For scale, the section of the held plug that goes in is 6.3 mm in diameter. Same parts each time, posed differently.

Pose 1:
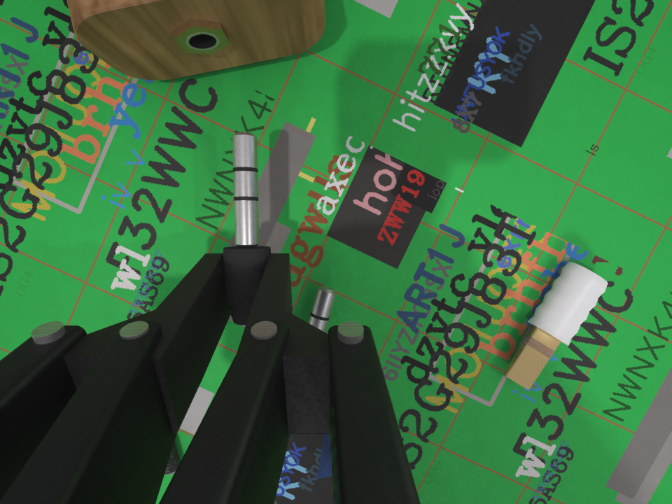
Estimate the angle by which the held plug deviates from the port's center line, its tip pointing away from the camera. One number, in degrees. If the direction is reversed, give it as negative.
-4

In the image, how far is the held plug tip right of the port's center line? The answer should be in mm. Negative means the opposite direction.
+5.8
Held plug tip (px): (244, 133)
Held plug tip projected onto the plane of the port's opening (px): (225, 38)

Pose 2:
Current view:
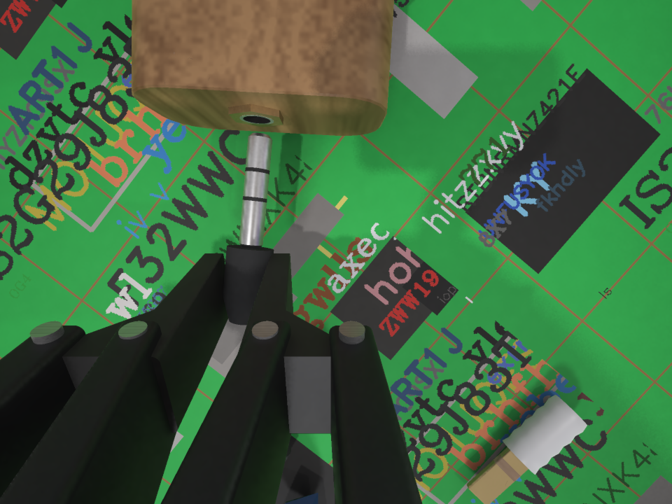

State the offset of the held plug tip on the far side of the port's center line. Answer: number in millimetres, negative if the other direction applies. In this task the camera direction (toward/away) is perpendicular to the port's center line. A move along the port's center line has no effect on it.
+3.3

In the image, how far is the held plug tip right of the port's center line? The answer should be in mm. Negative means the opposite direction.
+1.1
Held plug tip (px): (260, 134)
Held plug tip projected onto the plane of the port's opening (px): (261, 123)

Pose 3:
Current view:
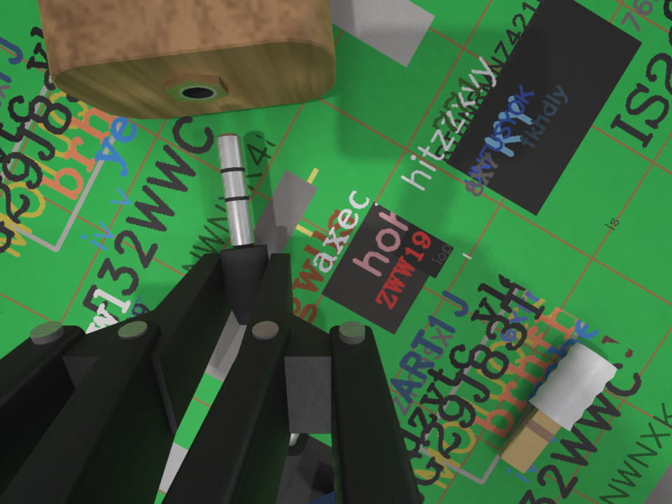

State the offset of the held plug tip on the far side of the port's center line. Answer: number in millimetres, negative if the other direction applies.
+9.9

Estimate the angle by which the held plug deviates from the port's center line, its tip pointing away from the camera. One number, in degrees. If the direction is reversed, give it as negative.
0

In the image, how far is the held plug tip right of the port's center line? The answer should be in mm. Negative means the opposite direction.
+5.7
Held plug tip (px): (228, 135)
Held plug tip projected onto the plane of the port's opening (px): (224, 106)

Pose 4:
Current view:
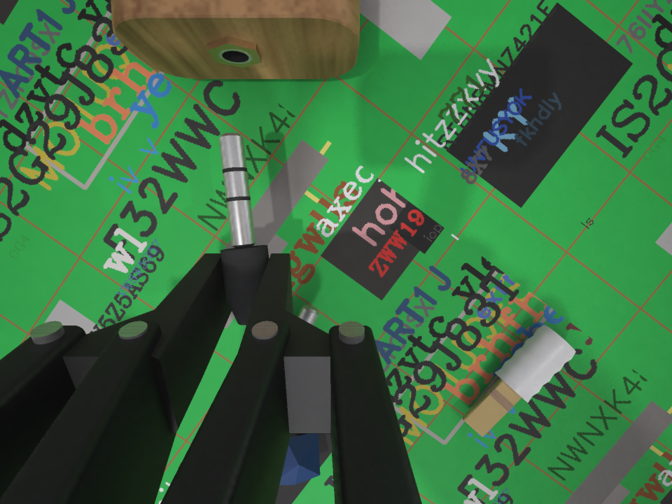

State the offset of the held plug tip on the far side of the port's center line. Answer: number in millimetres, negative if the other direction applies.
-1.3

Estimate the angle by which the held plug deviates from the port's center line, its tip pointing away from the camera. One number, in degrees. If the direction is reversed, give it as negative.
+2

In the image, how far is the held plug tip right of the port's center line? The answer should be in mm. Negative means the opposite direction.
-1.7
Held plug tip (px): (230, 134)
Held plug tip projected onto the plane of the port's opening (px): (228, 53)

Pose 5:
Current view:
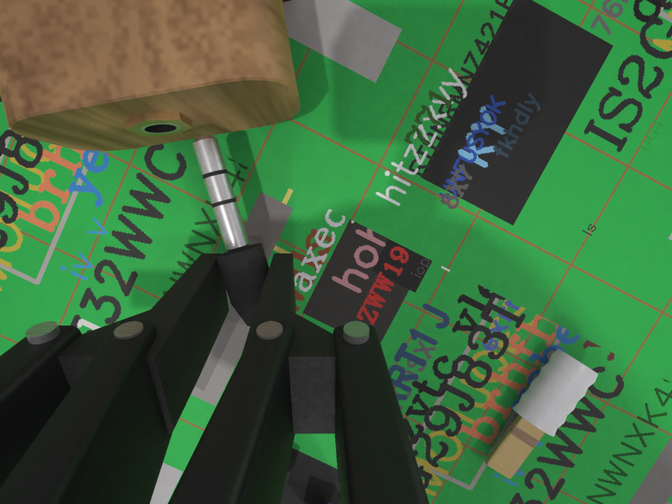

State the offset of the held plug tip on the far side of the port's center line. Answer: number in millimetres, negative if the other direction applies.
+6.1

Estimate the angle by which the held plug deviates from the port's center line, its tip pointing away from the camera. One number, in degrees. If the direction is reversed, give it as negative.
-1

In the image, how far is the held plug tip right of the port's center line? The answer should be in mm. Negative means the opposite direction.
+9.2
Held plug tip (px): (203, 137)
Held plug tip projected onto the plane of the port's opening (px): (202, 132)

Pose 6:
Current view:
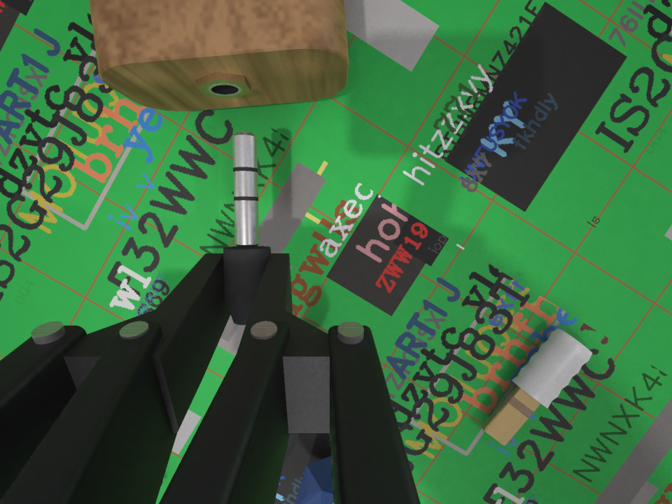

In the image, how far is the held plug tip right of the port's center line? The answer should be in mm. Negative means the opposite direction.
+3.9
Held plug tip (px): (244, 133)
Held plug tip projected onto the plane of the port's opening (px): (240, 88)

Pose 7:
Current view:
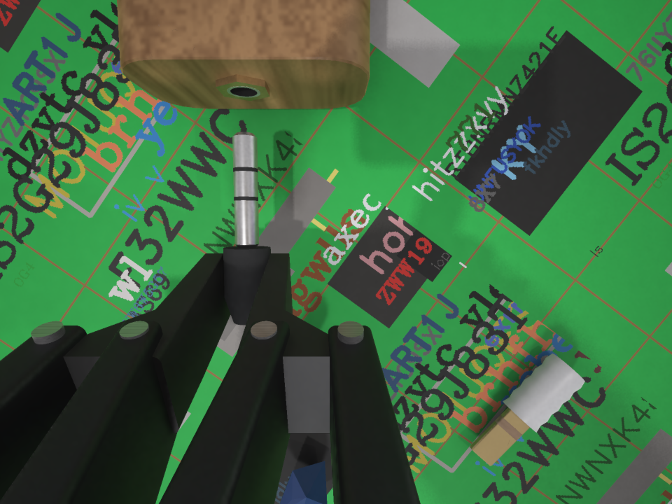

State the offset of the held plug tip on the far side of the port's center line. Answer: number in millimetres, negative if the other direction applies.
0.0

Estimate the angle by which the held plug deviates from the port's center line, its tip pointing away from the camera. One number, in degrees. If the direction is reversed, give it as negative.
0

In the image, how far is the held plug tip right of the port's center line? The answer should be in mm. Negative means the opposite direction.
0.0
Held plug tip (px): (244, 133)
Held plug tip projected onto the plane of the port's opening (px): (243, 92)

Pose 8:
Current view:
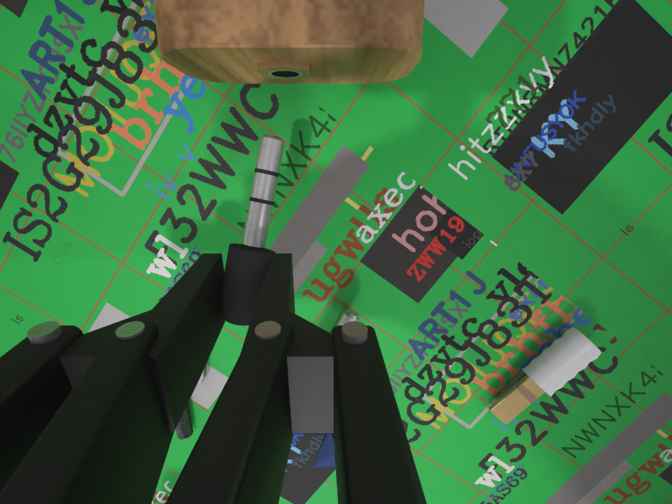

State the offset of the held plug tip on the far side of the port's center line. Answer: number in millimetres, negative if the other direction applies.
+2.2

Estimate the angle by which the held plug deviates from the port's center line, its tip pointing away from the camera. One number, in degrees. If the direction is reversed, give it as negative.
+6

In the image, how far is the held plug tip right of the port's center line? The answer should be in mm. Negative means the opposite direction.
-3.6
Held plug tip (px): (273, 136)
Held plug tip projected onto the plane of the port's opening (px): (271, 75)
